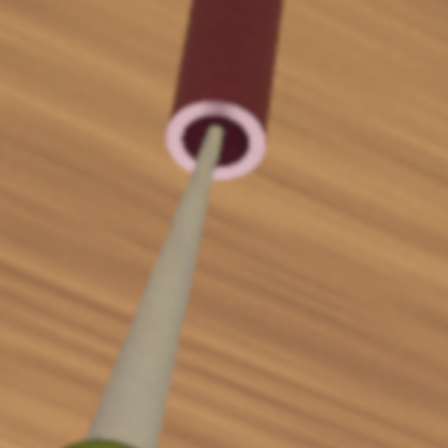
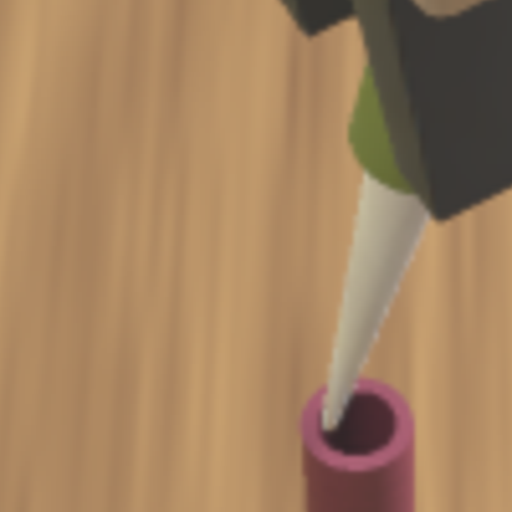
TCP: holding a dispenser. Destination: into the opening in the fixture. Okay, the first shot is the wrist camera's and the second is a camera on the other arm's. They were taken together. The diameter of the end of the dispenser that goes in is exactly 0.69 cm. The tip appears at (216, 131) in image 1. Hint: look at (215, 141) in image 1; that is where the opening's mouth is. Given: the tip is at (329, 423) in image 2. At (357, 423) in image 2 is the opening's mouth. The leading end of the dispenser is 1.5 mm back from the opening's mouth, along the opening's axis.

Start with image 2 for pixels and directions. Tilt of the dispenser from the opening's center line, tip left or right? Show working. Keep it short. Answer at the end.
Tip at (329, 423)
30 mm back along its center line: (387, 231)
If it were straight, that would be at (318, 213)
The difference has a component of 68.3 px right
At about 12.2 px/mm, that's 68.3 / 12.2 = 5.6 mm
Its back end leans asin(5.6 / 30) = 11° that way, so its tip points left
=> left
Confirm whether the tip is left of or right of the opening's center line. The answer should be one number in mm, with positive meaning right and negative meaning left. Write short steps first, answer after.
Tip at (329, 423), opening at (357, 423)
Gap along the axis ≈ 1.5 mm
Pushed straight in, it lands at (329, 432)
Its miss has a component of 27.8 px left
Scale that way ≈ 10.98 px/mm
Offset = 27.8 / 10.98 = 2.5 mm
=> -2.5
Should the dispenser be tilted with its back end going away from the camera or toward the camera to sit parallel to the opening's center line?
away
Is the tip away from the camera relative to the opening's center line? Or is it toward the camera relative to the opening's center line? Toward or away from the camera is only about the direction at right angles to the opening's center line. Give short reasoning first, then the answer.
Image 2: tip at (329, 423), opening at (357, 423)
Image 1: tip at (216, 131), opening at (215, 141)
Let g be the gap along the axis, d the offset away from image 2's camera, and s the offset to the right in image 2
s ≈ -2.5 mm
In image 2 it looks 0.1 mm out along the axis: 0.57 g + 0.82 d + 0.01 s = 0.1
In image 1 it looks -0.1 mm across the axis (right is positive): 0.95 d - 0.3 s = -0.1
Solving: g = 1.5 mm, d = -0.9 mm
=> toward
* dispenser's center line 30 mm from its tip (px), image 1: (144, 365)
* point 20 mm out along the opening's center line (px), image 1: (195, 274)
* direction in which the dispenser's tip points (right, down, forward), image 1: [0.23, -0.84, 0.48]
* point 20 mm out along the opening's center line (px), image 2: (352, 289)
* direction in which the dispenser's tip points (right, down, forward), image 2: [-0.23, 0.48, 0.84]
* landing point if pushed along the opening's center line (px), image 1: (217, 121)
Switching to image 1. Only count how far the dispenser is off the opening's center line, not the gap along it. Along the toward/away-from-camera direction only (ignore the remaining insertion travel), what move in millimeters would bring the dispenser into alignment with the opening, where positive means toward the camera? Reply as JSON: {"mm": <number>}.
{"mm": -2.7}
